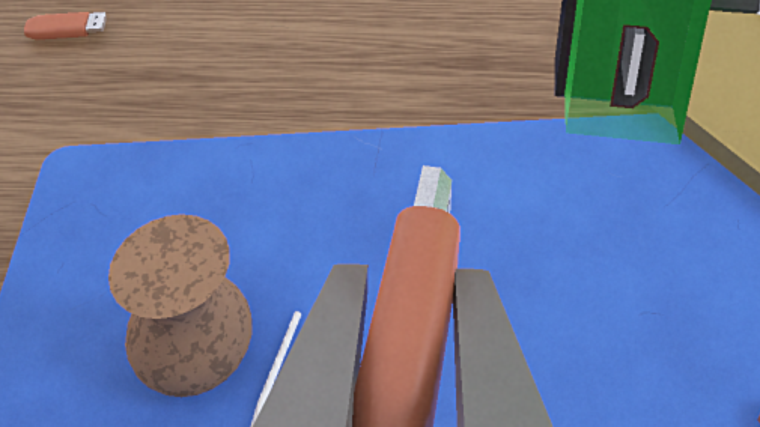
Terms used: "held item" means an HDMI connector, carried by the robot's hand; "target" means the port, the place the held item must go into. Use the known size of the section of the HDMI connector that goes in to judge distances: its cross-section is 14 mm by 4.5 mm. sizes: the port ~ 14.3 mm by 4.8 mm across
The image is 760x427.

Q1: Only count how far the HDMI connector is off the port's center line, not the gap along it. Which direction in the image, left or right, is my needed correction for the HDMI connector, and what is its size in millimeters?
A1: Right, 29.6 mm

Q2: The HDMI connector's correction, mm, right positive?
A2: 29.6 mm

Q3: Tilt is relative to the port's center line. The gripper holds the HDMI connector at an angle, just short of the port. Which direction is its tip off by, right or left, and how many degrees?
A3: Right, 2 degrees

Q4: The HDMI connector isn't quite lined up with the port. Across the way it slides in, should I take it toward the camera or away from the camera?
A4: toward

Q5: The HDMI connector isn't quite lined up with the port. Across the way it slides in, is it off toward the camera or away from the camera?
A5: away
